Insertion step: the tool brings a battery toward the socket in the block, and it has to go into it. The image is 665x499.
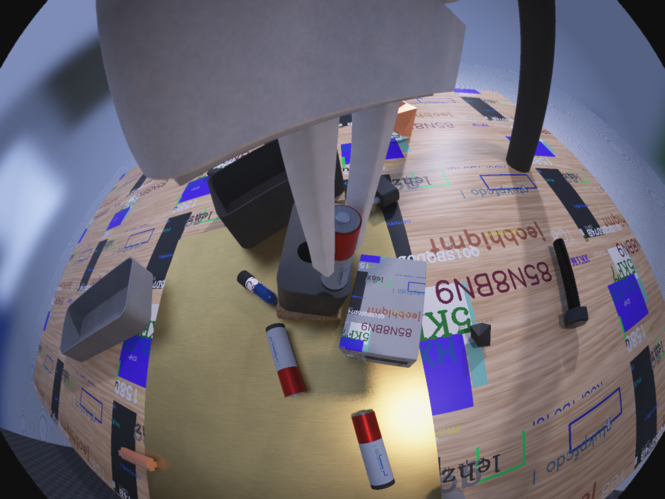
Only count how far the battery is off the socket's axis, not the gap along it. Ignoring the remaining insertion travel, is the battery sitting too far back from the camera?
No.
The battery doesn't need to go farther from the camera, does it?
Yes, it does.
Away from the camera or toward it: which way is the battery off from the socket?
toward
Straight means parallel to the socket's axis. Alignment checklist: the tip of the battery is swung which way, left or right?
right
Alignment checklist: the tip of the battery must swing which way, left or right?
left
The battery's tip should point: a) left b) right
a
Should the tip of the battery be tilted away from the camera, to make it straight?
No
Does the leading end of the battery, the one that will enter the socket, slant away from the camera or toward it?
away
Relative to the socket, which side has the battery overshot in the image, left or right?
Right
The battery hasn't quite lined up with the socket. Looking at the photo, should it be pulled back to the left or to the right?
It should be pulled back to the left.
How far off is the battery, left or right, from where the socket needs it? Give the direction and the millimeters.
22.0 mm right
